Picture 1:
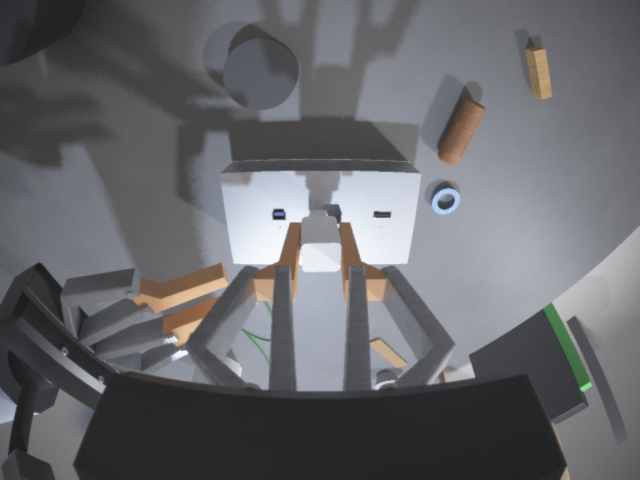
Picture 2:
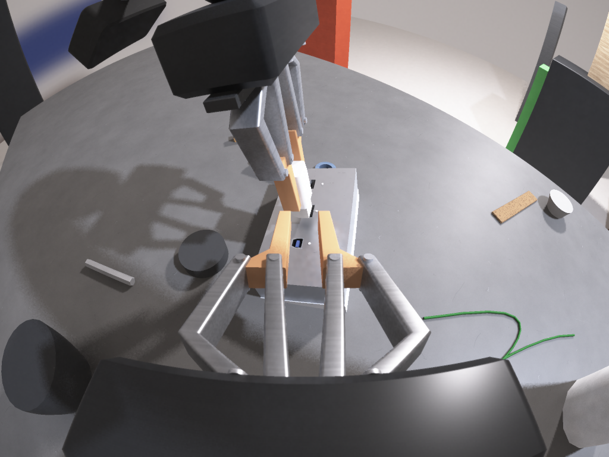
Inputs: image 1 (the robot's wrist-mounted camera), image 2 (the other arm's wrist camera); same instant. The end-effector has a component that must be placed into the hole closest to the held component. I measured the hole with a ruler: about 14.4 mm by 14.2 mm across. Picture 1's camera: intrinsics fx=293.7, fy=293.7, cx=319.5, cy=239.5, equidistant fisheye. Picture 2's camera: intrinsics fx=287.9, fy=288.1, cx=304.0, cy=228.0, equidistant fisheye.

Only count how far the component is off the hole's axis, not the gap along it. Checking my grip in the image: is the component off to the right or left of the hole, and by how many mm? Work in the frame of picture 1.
Left, 8.5 mm
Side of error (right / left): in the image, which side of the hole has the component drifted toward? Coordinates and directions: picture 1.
Left
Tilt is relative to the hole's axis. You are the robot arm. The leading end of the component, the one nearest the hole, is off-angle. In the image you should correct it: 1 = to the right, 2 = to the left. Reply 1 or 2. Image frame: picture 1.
1
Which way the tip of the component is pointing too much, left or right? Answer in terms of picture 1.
It points too much to the left.
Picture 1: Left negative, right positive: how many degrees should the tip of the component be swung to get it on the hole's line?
3°
